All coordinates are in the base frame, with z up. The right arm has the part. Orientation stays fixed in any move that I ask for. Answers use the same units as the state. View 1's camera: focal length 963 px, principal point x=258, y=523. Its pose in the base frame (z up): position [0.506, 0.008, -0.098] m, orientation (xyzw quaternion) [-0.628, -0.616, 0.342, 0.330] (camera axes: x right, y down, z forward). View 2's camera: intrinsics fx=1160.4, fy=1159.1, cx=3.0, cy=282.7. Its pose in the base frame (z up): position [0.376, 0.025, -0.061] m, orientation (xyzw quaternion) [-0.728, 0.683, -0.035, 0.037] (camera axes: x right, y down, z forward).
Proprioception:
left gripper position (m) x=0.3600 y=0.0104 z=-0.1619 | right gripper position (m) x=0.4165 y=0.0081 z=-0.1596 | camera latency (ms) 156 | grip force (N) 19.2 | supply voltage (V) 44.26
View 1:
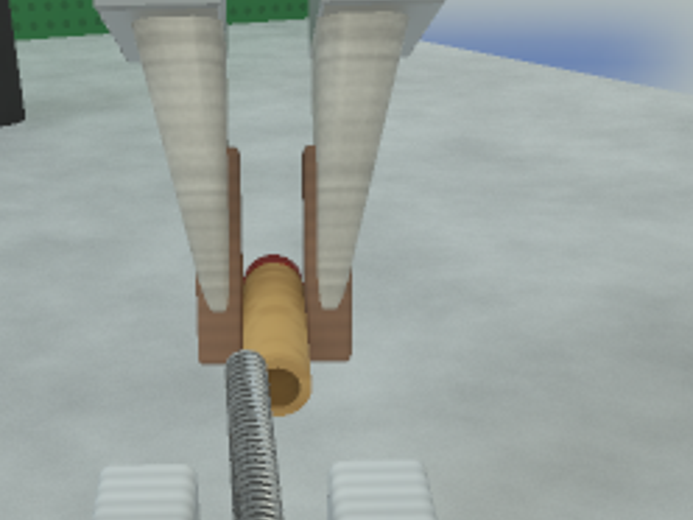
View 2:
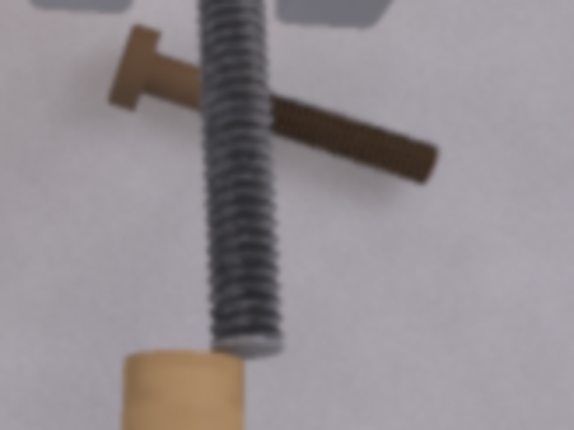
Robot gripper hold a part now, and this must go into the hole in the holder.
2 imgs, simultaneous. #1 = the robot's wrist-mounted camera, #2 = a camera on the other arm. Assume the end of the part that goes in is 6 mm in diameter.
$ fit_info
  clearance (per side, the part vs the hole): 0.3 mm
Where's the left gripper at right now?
x=0.3600 y=0.0104 z=-0.1619
